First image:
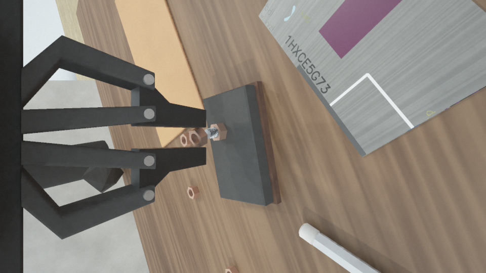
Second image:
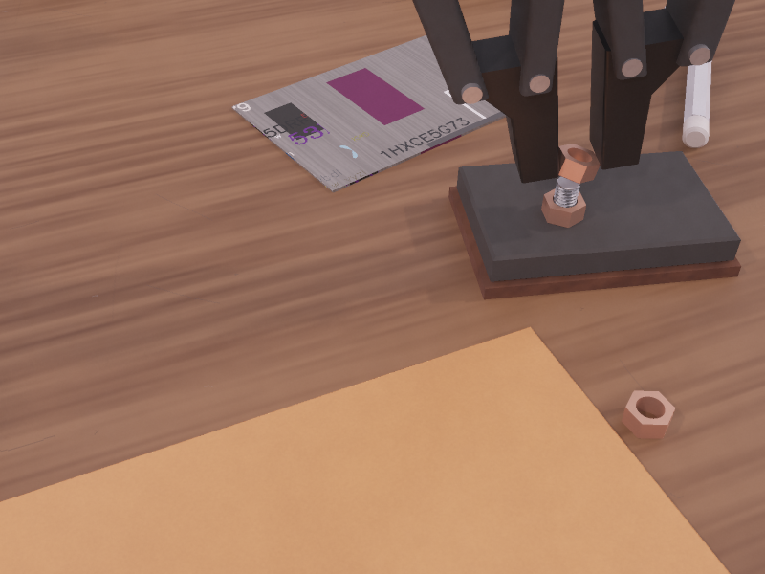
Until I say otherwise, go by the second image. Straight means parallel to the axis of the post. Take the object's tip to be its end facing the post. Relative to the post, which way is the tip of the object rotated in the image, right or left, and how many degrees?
Left, 11.4 degrees

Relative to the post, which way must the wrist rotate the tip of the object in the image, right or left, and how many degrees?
Right, 11.4 degrees

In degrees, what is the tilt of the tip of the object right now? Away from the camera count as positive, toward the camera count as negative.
-8.8°

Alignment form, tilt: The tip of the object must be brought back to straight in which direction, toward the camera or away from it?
The tip must be brought back 8.8° away from the camera.

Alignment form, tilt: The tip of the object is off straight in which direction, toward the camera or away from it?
The tip is off straight by 8.8° toward the camera.
